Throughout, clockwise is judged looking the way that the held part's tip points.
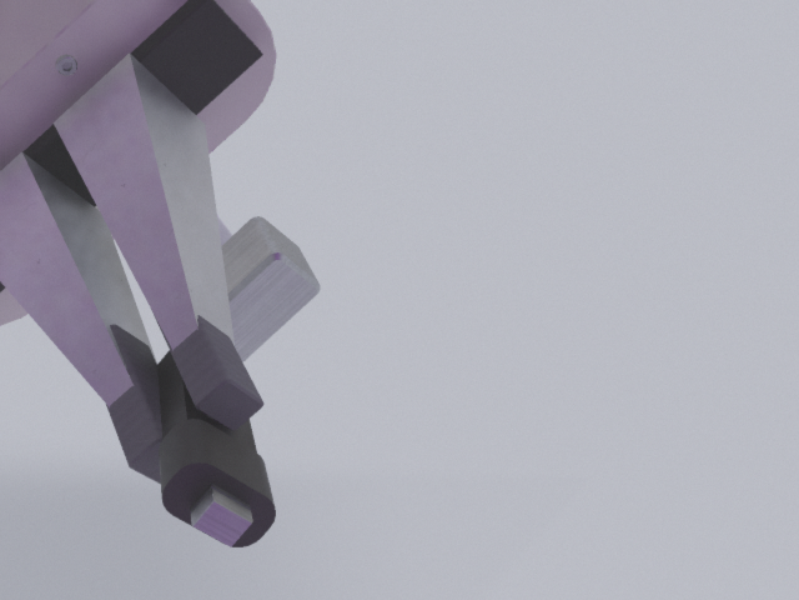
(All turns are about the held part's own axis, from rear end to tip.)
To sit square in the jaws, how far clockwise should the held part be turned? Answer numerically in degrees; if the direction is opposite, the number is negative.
-9.2
